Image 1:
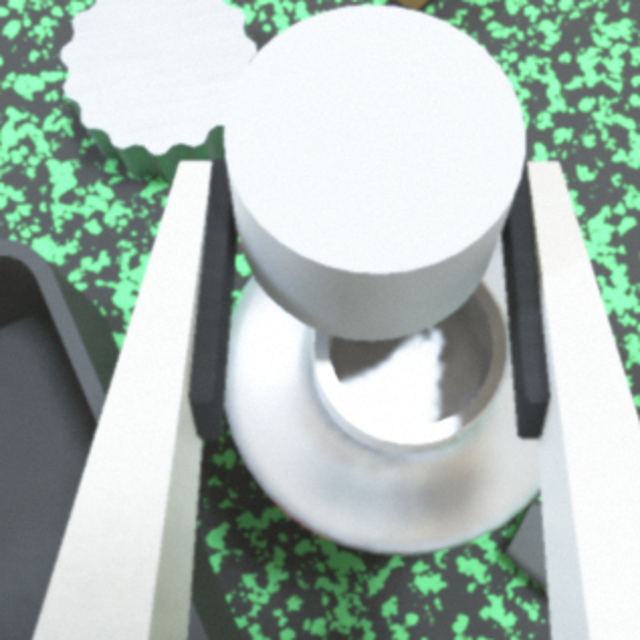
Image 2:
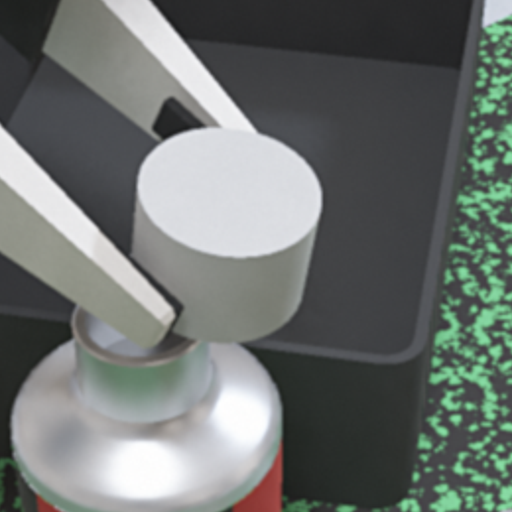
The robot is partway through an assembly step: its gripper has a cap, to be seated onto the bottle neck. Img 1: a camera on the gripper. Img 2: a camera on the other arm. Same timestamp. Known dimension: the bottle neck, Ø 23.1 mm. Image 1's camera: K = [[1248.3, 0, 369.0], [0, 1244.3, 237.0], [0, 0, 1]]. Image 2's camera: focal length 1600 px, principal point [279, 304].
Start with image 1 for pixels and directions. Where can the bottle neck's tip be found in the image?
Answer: [410, 344]

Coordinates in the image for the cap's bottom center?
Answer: [367, 218]

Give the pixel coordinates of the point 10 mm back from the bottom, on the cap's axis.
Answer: [371, 178]

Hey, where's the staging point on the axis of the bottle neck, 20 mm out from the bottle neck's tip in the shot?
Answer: [421, 315]

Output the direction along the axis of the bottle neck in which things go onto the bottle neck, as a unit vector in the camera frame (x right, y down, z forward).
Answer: [-0.02, 0.23, 0.97]

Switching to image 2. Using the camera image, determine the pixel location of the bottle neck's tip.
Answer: [141, 317]

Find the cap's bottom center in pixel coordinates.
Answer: [216, 278]

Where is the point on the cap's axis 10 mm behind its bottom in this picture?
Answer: [223, 235]

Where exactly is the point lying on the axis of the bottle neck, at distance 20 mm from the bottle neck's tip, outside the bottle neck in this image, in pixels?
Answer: [135, 223]

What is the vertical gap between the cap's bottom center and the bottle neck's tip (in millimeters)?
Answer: 11.2

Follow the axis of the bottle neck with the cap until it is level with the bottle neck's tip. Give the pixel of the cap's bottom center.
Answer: [217, 329]

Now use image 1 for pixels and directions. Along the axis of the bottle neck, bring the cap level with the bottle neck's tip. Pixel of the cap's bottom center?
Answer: [366, 241]

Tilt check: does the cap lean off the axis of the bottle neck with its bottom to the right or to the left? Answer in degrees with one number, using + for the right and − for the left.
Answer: -1

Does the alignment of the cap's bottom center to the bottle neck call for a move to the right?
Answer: yes

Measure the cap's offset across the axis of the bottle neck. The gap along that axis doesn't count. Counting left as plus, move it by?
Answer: -5.1 mm

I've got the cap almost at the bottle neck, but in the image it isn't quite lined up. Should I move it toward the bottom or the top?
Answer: bottom

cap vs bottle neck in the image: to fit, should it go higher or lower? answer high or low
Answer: low

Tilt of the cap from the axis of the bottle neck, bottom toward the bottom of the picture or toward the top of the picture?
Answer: down

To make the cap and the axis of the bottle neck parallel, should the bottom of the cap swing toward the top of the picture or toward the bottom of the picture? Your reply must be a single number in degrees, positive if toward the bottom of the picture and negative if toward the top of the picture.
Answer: -9

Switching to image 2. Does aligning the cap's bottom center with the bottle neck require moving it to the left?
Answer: yes
